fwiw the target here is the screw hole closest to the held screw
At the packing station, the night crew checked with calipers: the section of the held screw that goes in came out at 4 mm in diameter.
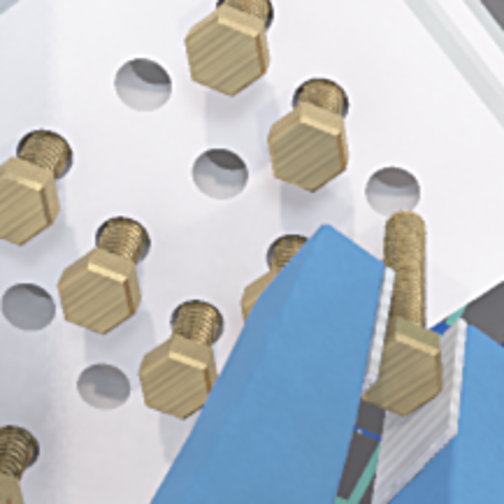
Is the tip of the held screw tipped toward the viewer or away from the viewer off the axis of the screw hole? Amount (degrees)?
4.7° away

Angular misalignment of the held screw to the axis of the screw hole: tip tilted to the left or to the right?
Left

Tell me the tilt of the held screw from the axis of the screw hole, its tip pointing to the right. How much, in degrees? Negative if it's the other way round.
-1.8

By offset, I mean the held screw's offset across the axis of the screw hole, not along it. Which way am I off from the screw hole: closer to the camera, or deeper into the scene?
Deeper into the scene.

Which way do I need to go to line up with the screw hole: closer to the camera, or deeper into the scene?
Closer to the camera.
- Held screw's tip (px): (405, 228)
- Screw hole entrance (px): (392, 192)
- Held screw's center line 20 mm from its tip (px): (402, 315)
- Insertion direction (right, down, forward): [-0.02, -0.40, 0.92]
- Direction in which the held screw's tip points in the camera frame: [-0.07, -0.33, 0.94]

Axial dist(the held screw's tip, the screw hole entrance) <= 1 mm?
Yes
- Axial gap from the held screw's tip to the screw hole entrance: 0.000 m
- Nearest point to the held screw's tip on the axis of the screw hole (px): (392, 193)
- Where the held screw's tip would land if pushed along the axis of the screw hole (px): (405, 227)
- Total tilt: 5.0°
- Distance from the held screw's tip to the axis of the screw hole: 0.004 m
